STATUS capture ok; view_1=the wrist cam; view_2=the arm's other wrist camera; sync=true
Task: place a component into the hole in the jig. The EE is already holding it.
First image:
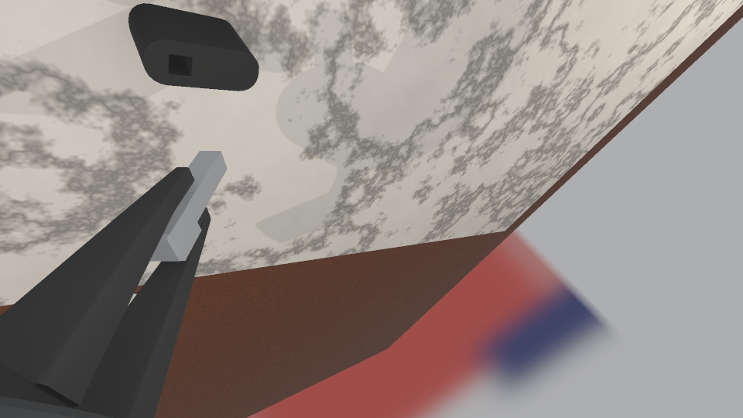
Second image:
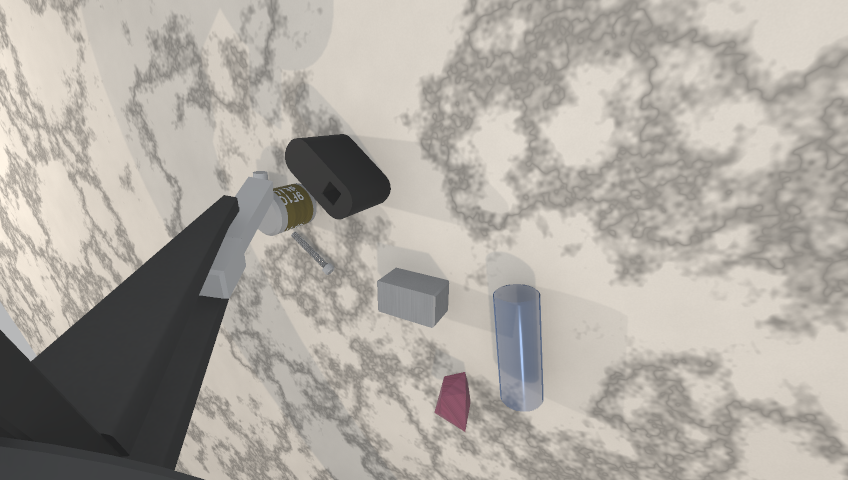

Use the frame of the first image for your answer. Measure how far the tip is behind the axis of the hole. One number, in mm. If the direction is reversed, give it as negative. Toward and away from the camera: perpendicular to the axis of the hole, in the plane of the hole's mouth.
14.7

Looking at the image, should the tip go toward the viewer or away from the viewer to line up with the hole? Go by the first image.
Toward

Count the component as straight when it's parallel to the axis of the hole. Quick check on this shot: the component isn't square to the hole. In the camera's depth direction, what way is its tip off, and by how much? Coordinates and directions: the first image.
Away from the camera, 15°

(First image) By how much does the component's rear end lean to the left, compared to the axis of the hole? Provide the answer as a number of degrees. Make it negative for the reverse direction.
31

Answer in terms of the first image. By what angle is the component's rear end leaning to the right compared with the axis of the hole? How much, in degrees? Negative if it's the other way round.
-31

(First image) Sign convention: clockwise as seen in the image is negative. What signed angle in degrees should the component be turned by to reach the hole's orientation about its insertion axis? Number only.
-22

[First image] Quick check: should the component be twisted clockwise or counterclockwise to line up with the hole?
clockwise
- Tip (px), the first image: (213, 159)
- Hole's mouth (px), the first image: (180, 66)
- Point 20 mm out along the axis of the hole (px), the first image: (192, 89)
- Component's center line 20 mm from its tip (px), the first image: (194, 190)
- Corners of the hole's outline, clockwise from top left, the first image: (169, 54), (192, 57), (191, 76), (169, 74)
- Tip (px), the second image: (261, 188)
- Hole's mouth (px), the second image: (331, 193)
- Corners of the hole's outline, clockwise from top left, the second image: (329, 181), (340, 194), (333, 205), (321, 193)
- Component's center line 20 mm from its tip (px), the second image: (241, 220)
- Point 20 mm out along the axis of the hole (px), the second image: (302, 202)
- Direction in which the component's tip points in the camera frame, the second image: [0.00, -0.67, 0.75]
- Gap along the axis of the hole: 47.9 mm
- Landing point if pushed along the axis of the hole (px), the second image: (341, 170)
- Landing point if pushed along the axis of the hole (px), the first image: (184, 96)

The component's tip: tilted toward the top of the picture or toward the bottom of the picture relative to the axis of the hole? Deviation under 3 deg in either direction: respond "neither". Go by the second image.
Up
